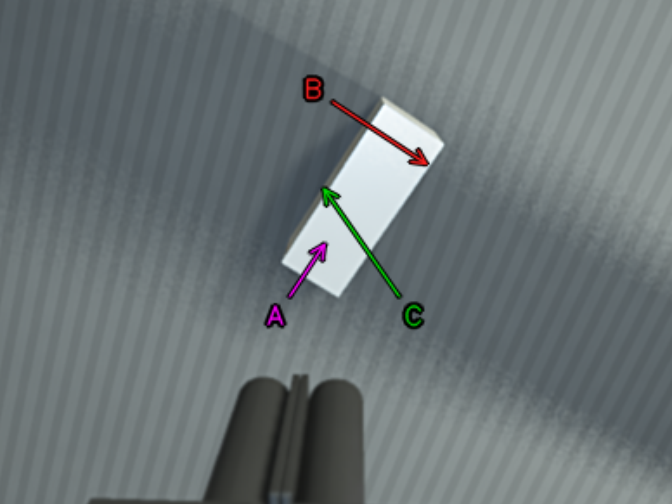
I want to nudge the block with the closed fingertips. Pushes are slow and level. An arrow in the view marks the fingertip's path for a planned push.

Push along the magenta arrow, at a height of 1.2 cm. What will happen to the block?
It slides along with almost no turn.
